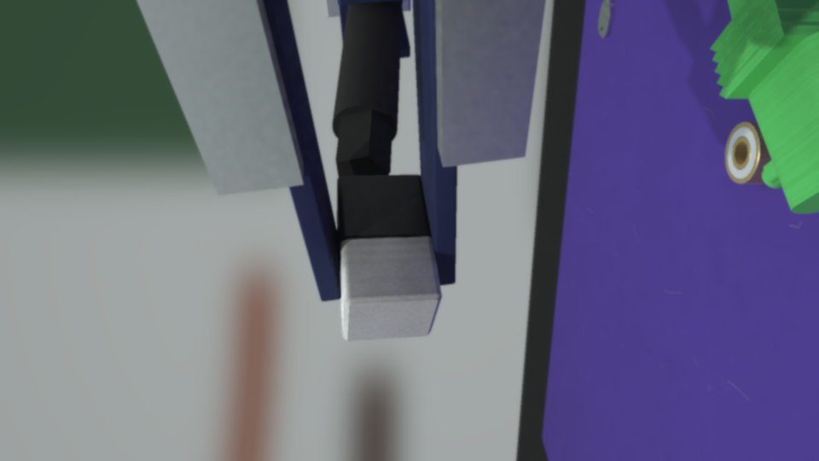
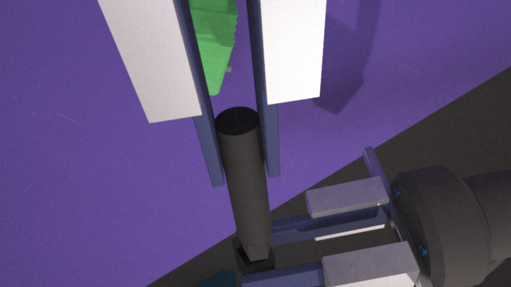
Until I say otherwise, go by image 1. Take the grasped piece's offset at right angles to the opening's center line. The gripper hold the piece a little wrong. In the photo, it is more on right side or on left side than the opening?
Left side
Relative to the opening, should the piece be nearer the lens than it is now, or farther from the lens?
Farther
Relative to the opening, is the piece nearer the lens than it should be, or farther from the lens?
Nearer
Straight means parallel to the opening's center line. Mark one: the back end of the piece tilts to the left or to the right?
right
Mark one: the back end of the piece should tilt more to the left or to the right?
left
